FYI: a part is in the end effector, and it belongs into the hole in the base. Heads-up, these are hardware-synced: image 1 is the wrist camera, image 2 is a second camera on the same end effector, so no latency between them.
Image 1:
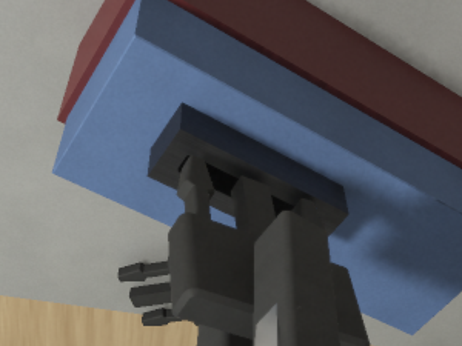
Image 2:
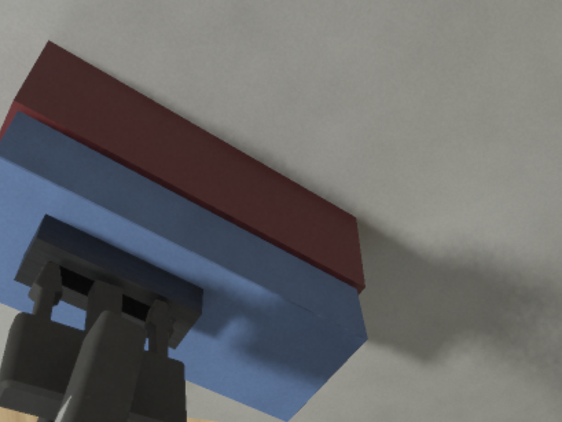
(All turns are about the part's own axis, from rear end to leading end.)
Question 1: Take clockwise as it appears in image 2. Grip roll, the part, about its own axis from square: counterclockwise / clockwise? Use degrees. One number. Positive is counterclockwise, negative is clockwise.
4.2
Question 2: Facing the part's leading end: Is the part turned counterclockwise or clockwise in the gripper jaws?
clockwise
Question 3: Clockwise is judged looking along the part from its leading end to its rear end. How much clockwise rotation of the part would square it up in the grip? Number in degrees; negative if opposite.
-4.2
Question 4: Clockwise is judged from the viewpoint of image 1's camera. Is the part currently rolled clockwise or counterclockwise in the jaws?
counterclockwise
